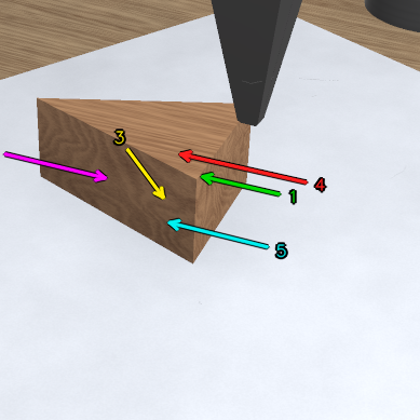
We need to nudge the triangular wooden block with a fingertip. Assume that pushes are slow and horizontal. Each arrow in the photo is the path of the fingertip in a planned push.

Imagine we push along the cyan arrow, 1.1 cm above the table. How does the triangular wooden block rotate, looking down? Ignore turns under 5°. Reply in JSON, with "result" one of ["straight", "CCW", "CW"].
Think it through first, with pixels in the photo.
The push goes from (267, 246) to (169, 222).
In the photo, it goes mostly left.
The center of mass is at (159, 165). Projected to the push's height, it's at (159, 182).
The push's line passes below the center of mass.
Pushing left, below the center of mass, turns it clockwise.
Answer: {"result": "CW"}
